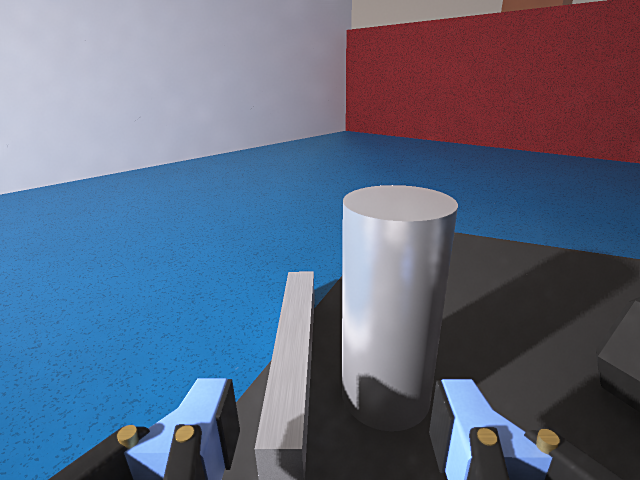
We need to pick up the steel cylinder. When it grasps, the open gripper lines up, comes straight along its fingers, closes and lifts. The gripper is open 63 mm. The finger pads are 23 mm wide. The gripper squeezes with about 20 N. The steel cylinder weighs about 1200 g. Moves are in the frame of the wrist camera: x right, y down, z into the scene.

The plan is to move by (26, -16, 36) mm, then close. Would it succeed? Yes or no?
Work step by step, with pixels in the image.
Open fingertips: (318, 329) and (469, 329)
Their height above the table: 50 mm
Way in: clear.
The fingers overlap it by 9 mm from their tips.
They meet a corner or a slope.
That's too steep for friction to hold.
Answer: No
